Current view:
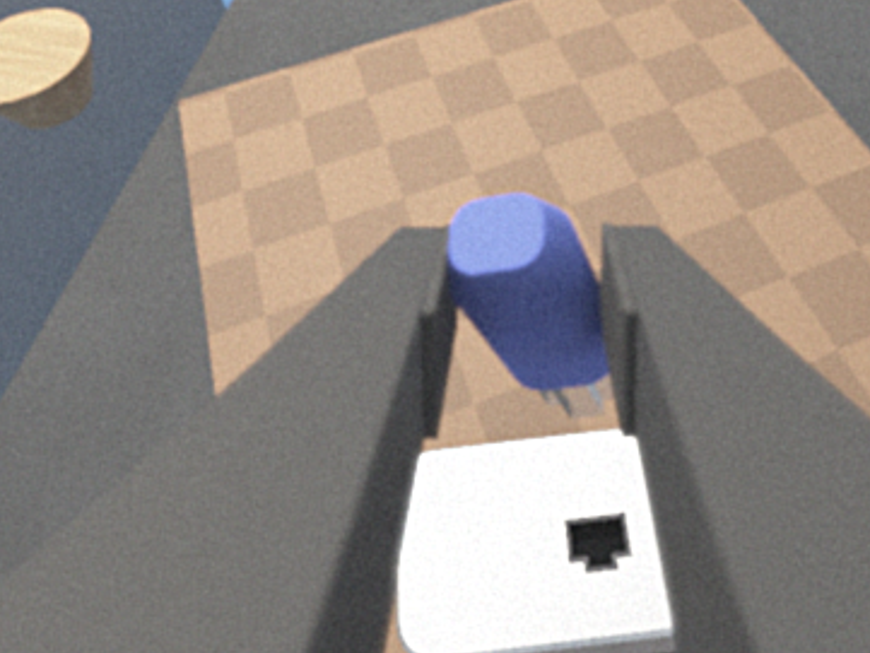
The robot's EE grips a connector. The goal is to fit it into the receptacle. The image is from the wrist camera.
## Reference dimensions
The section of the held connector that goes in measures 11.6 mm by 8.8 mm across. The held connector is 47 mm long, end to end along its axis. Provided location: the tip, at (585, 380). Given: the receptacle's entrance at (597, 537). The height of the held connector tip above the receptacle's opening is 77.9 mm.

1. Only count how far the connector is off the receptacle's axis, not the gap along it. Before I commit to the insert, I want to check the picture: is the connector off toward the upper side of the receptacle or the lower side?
It's off toward the upper side in the picture.

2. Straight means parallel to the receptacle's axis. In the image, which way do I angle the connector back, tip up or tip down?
Tip down

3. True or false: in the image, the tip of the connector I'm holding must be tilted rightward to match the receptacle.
False

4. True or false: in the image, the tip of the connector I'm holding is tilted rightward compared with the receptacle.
True

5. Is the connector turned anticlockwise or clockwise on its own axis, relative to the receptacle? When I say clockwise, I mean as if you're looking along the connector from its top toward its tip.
clockwise

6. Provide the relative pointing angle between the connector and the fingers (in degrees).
51 deg

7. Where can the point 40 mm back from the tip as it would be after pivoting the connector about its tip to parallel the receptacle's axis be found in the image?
(582, 235)

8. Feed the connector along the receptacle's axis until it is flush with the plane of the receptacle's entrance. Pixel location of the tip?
(589, 528)
